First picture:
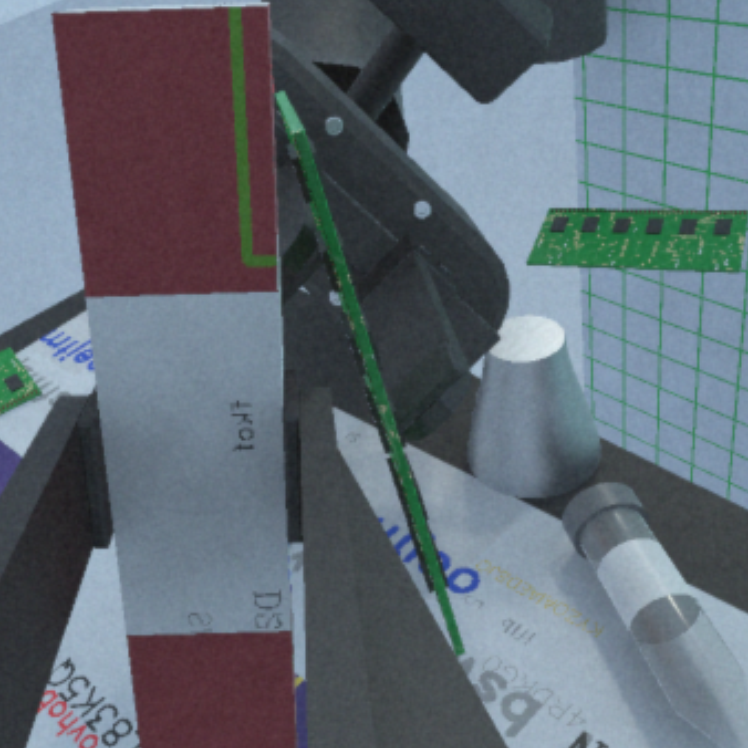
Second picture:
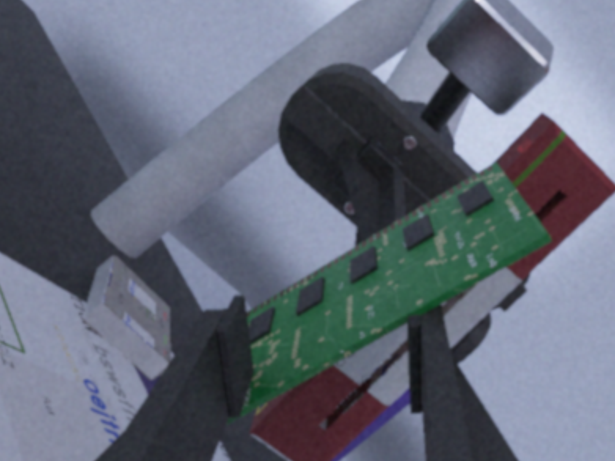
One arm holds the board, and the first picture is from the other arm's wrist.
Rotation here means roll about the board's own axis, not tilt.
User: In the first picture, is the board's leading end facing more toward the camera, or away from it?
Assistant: Toward
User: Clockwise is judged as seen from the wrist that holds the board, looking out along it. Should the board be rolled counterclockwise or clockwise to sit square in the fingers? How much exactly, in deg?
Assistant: Clockwise, 30°
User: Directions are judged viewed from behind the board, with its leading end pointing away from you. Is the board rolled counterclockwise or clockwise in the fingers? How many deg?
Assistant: Counterclockwise, 30°
